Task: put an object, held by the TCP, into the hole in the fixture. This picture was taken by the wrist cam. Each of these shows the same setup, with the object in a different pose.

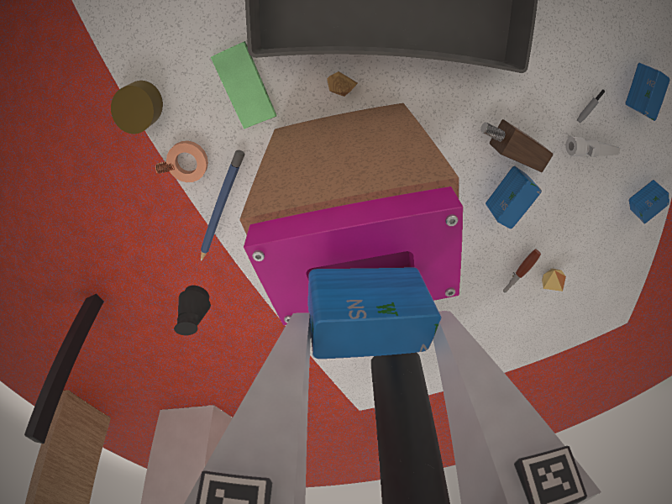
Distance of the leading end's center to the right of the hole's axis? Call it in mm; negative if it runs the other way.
-0.2
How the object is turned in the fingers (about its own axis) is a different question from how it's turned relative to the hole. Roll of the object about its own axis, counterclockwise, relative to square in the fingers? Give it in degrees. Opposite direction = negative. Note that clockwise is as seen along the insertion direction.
-4.3
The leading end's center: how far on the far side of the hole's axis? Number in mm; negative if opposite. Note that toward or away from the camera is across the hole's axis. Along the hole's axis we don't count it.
-3.3
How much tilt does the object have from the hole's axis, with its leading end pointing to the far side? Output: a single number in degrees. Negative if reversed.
4.1
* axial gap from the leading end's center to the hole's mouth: 9.2 mm

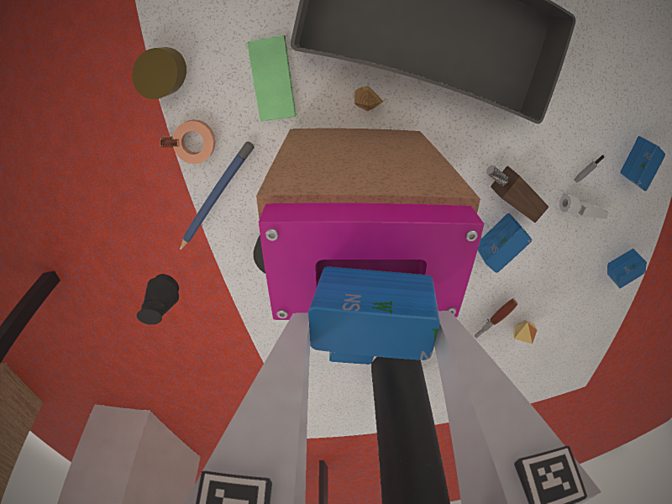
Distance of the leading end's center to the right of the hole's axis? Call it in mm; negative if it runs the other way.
1.8
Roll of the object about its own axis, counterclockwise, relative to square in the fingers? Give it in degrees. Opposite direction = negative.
-0.5
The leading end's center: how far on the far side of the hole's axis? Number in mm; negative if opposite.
2.7
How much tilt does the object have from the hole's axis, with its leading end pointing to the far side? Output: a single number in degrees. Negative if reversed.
7.4
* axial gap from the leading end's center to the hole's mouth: 4.8 mm

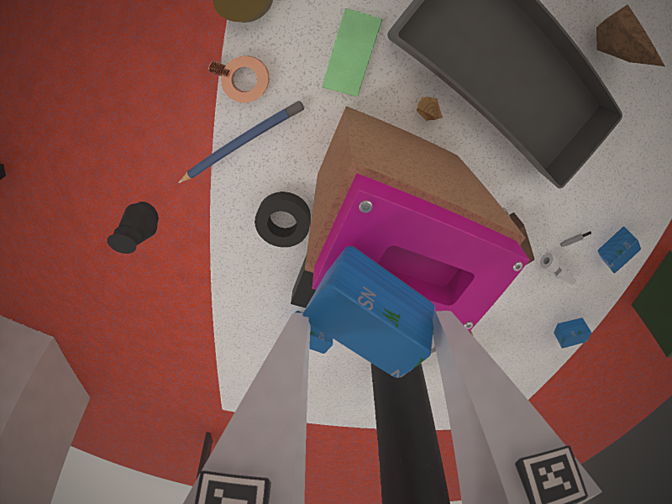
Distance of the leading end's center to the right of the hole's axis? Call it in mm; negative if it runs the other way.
-21.2
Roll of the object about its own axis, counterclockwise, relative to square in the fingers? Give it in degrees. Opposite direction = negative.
-31.3
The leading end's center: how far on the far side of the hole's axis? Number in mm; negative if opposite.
-7.8
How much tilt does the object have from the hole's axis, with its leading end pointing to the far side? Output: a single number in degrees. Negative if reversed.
10.2
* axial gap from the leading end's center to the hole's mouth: 10.4 mm

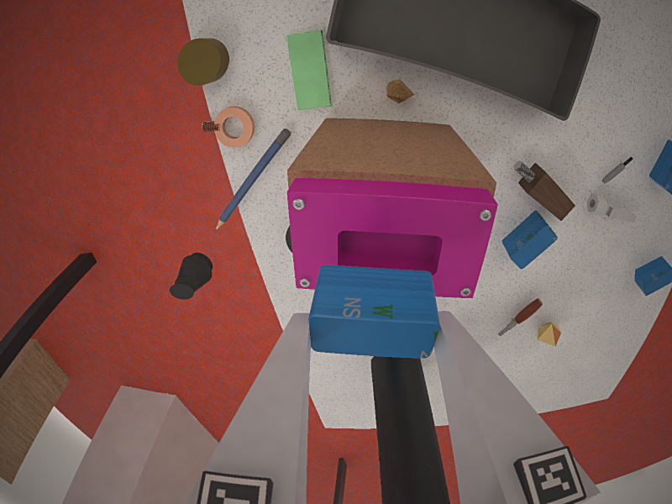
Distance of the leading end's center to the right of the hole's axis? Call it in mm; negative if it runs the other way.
-6.5
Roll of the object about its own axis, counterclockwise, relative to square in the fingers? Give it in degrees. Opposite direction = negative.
0.2
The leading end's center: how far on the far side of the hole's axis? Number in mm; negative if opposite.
4.4
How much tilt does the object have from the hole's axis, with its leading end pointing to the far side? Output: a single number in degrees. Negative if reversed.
-2.0
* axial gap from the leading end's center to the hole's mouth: 19.6 mm

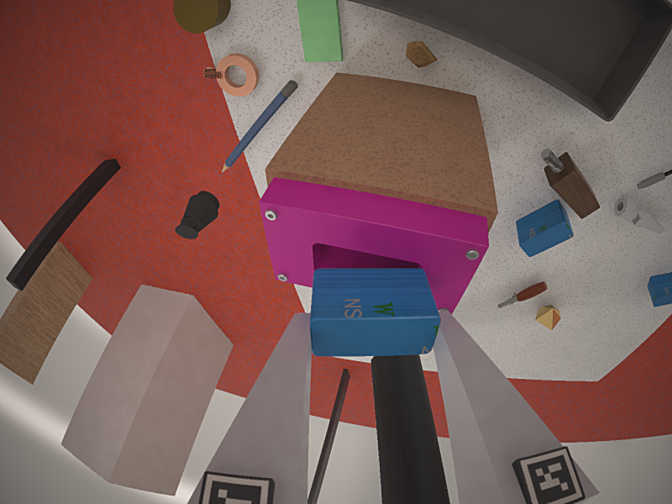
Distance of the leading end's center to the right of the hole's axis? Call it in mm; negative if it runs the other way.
3.6
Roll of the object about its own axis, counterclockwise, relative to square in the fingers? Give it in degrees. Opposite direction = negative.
0.0
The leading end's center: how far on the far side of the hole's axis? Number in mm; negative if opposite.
0.7
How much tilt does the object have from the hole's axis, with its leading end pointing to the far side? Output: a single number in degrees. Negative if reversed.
17.2
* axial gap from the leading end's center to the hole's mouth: 9.0 mm

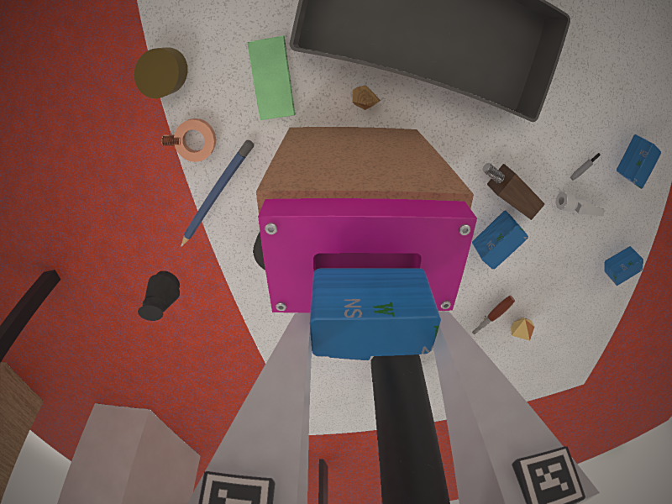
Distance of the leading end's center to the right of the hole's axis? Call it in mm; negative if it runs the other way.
0.0
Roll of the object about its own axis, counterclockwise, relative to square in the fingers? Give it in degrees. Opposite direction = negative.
0.0
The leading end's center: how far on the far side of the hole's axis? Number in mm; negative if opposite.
0.0
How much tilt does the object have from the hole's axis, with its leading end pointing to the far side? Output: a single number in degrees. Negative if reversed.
0.0
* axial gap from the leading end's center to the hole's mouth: 10.1 mm

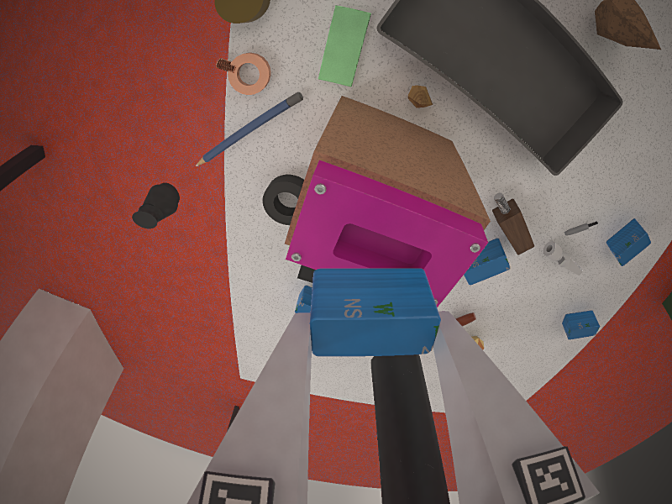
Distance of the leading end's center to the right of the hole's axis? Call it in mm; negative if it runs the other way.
-5.9
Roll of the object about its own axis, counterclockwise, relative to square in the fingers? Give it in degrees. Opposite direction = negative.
0.0
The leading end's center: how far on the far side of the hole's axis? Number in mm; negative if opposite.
-7.0
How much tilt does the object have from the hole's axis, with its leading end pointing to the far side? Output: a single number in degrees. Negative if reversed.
4.5
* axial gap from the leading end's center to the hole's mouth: 32.5 mm

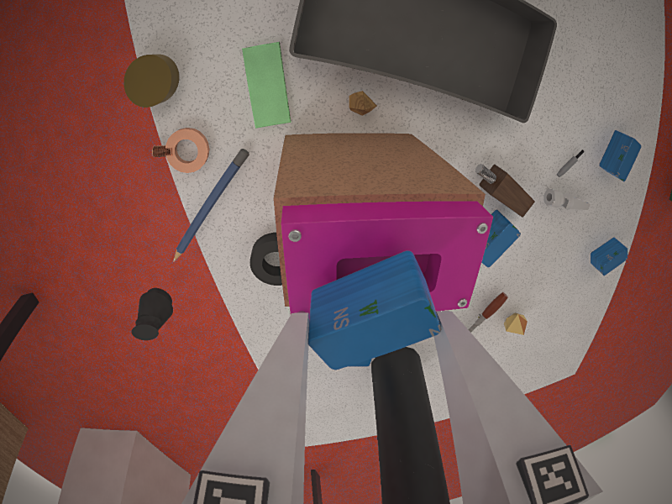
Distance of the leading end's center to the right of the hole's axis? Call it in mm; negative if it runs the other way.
-10.5
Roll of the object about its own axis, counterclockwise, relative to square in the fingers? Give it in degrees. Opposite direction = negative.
28.2
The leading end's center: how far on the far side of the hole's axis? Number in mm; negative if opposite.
-4.3
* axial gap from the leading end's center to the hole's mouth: 7.8 mm
